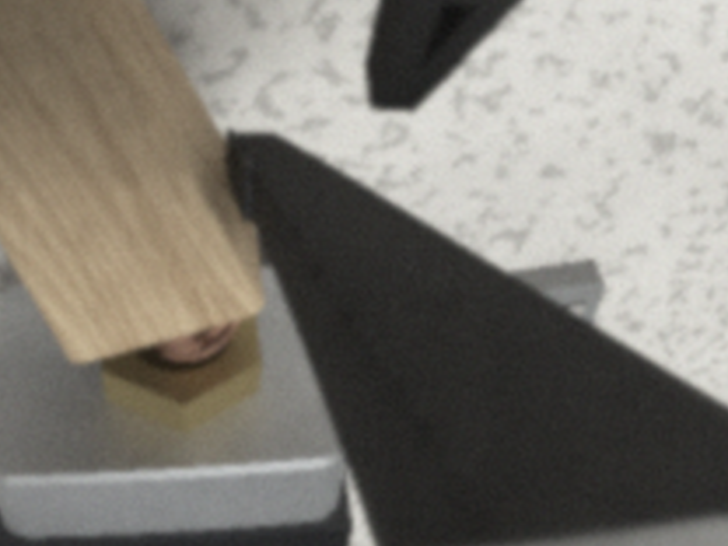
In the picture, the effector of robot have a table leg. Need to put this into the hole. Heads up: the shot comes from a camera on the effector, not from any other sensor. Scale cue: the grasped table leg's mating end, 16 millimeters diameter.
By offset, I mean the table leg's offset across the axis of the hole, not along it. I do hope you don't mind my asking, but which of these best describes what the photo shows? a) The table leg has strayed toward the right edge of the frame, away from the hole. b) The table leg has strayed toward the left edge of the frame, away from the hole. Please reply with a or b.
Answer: a
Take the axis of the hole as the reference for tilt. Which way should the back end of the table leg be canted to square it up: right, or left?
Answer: It should be canted right.
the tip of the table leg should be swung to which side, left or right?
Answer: left
